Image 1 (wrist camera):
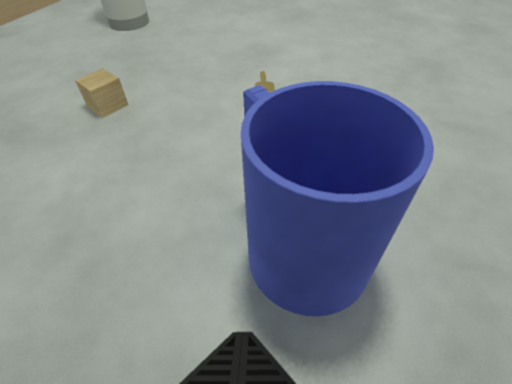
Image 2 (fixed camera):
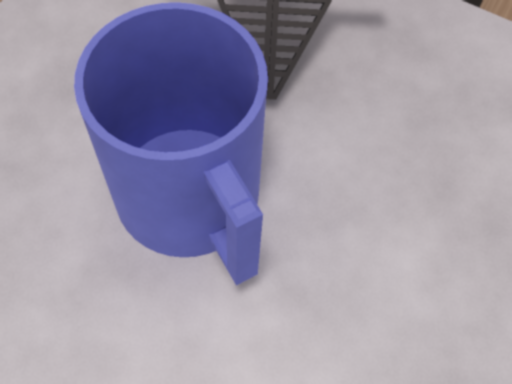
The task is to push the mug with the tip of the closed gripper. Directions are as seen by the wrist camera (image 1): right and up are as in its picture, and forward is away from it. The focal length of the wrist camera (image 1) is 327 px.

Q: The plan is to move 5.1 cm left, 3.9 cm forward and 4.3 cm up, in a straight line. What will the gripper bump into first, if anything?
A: Nothing
